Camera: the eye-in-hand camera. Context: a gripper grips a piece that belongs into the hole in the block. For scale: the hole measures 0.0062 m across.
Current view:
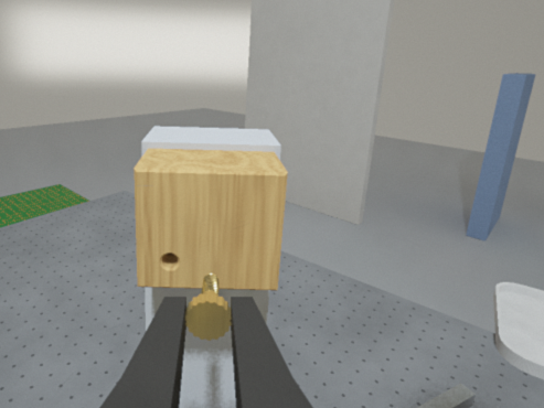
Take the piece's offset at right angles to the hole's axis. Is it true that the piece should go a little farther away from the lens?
No

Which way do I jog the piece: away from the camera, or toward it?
toward

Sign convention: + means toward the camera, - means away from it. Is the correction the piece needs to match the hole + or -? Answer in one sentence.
The correction is +.

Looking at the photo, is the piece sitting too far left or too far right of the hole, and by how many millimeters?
Too far right, 15.8 mm

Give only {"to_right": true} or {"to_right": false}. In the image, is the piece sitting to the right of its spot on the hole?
{"to_right": true}

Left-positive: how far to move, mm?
15.8 mm

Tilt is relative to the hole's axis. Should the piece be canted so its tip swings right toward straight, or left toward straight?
Left
